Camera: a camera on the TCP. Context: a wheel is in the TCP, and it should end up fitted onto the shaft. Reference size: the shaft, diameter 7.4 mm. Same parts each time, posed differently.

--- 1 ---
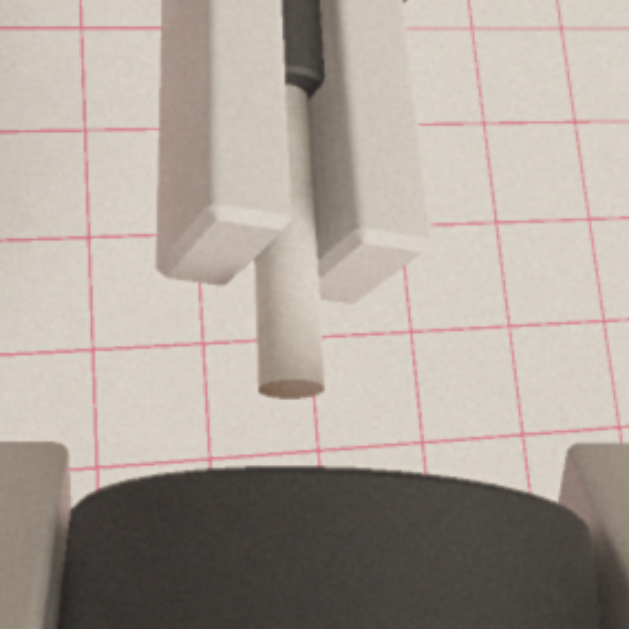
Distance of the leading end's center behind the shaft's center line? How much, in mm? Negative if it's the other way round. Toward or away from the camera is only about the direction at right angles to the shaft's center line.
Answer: 4.6

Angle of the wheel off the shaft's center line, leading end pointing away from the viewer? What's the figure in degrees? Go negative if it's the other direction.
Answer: 0

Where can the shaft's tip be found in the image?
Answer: (291, 389)

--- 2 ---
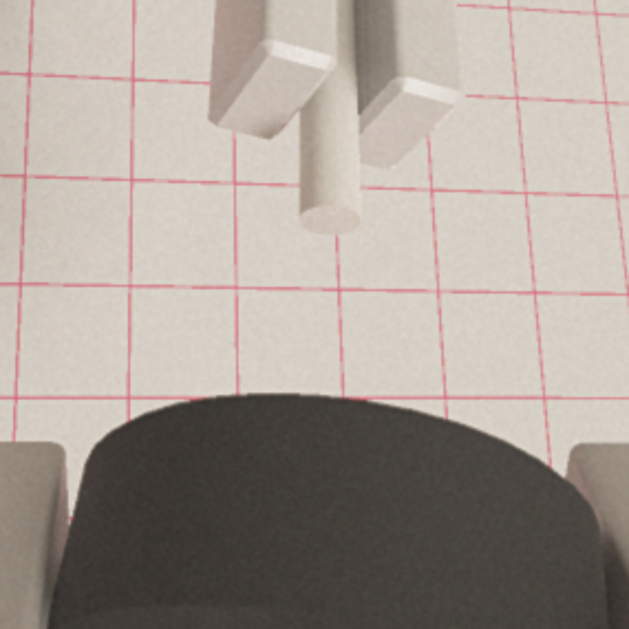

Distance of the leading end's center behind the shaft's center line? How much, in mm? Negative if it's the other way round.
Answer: 5.9

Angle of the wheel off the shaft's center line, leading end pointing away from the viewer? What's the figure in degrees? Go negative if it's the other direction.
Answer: 8

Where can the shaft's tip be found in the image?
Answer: (329, 220)

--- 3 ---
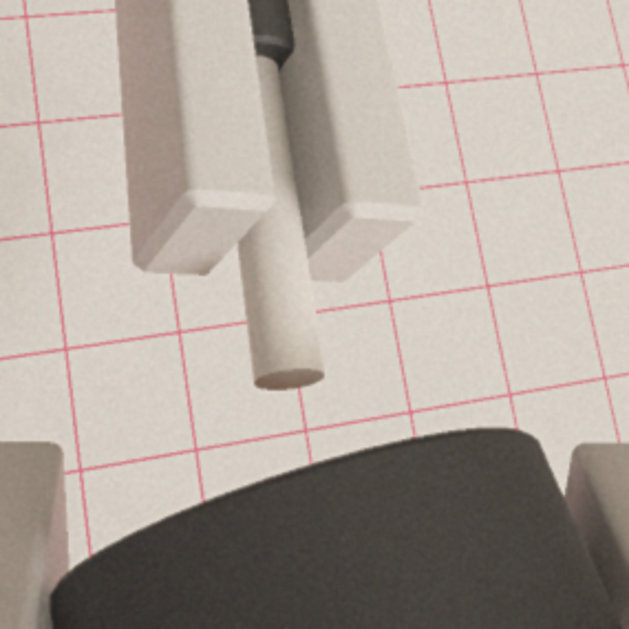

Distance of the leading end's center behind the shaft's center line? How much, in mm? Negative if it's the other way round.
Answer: 12.4

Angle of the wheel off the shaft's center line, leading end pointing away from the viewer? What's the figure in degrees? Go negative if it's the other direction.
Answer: 0

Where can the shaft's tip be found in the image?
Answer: (289, 379)

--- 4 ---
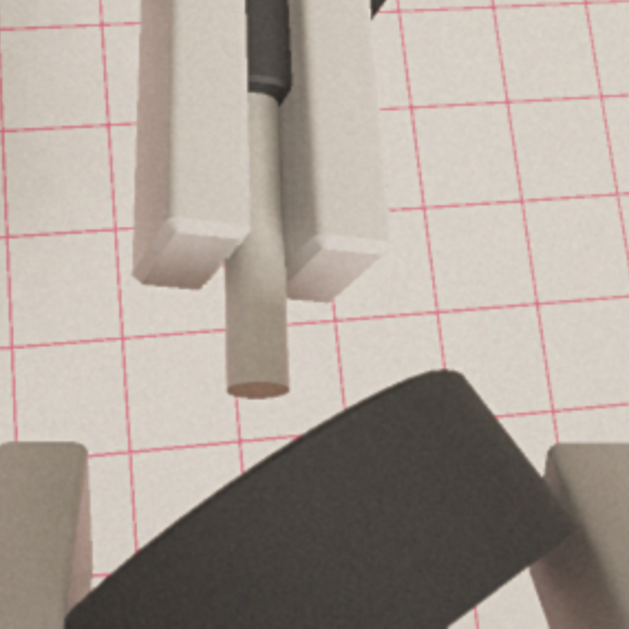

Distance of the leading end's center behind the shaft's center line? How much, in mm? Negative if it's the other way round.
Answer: -1.3

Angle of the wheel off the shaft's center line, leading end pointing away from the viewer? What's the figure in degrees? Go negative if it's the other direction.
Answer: 0

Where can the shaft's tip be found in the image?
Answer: (257, 390)

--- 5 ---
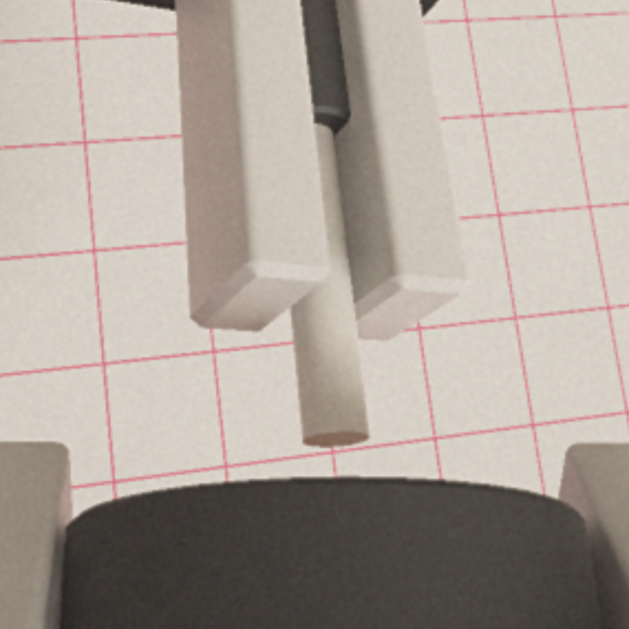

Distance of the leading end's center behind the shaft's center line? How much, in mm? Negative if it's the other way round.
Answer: 1.9

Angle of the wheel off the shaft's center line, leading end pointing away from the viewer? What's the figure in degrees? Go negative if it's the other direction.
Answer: 0

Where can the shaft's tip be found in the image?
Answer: (336, 439)

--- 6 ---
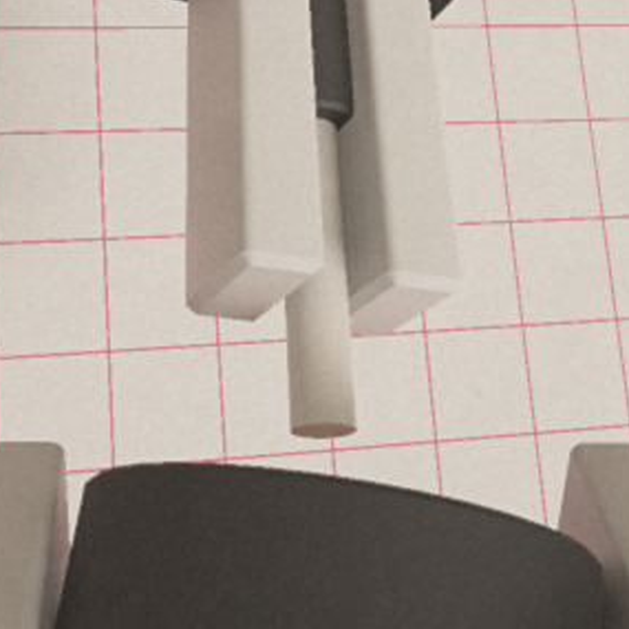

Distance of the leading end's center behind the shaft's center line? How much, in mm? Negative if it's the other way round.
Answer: 1.6

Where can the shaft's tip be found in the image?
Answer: (323, 431)

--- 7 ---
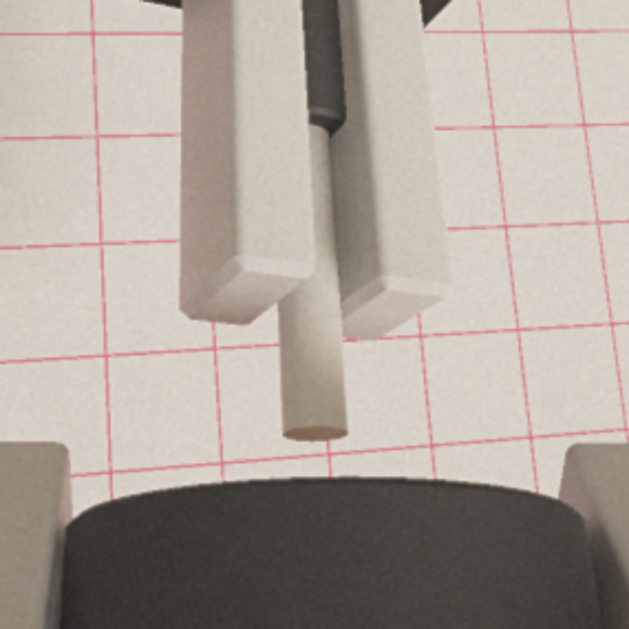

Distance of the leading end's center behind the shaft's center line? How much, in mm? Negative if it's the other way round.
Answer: 0.0

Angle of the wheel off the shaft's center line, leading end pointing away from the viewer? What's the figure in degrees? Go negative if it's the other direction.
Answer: 0

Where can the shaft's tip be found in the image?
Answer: (315, 434)

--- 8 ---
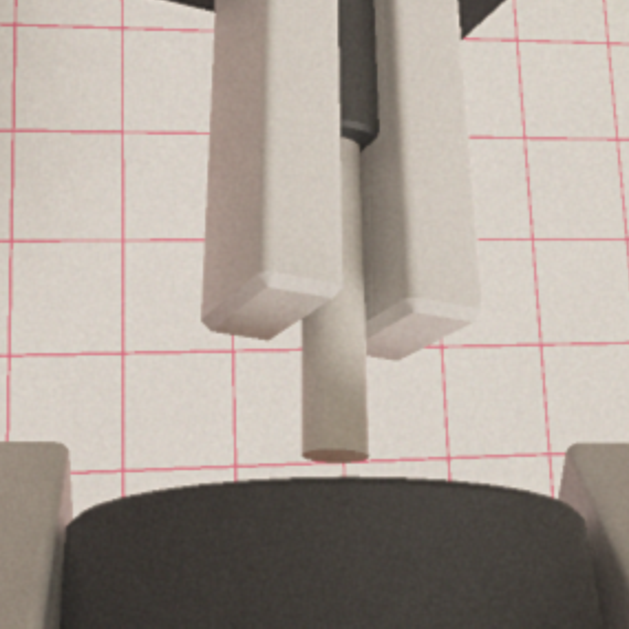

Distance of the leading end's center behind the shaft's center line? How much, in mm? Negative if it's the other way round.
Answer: 1.2

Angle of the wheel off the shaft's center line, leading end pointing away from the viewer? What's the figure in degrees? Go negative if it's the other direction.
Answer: 0

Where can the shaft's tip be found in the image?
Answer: (334, 456)
